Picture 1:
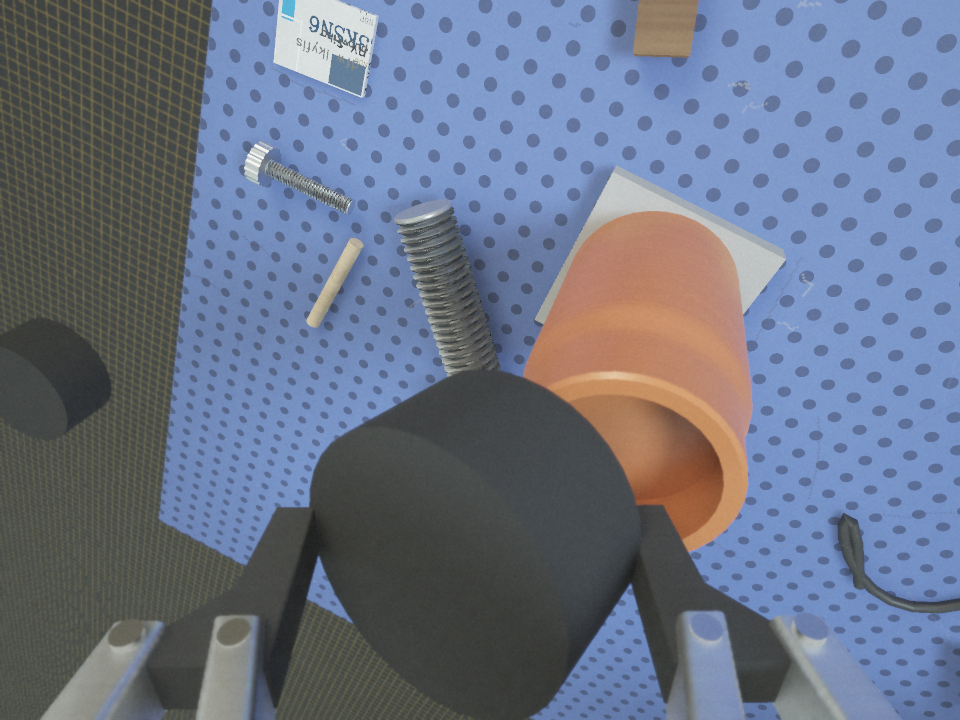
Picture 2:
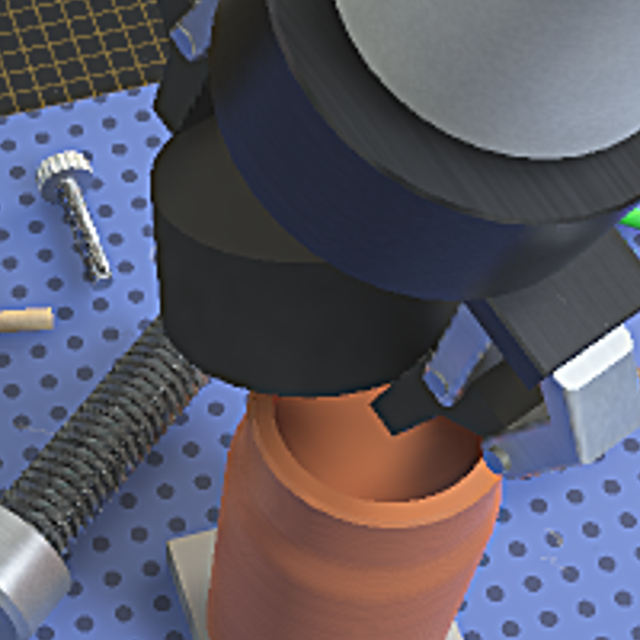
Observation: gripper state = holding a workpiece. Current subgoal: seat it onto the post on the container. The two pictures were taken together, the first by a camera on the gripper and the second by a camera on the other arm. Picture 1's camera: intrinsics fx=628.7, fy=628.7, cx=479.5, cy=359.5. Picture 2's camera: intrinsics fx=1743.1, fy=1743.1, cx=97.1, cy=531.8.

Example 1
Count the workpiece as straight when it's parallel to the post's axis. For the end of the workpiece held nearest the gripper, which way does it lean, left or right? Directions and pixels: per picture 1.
left
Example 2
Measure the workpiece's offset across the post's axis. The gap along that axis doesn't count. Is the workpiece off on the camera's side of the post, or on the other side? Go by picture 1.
the other side
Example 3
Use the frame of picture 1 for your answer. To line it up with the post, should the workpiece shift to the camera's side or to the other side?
the camera's side
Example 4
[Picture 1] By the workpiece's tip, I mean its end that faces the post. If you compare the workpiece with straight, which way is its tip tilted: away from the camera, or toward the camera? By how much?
Away from the camera, 5.1 degrees
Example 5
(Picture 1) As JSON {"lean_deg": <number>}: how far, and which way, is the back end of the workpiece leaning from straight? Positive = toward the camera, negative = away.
{"lean_deg": 5.1}
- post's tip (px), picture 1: (618, 476)
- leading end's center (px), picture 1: (510, 498)
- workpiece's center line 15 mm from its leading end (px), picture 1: (465, 539)
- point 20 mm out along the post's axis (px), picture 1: (606, 551)
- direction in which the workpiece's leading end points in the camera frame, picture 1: [0.57, -0.32, 0.75]
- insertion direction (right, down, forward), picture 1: [0.29, -0.50, 0.82]
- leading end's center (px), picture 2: (311, 302)
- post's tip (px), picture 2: (383, 405)
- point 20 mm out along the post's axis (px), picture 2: (400, 342)
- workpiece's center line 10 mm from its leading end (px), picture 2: (311, 255)
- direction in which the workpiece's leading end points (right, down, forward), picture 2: [0.09, 0.73, 0.68]
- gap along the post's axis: 11 mm
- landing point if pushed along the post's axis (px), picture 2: (305, 337)
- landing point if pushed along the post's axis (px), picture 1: (523, 463)
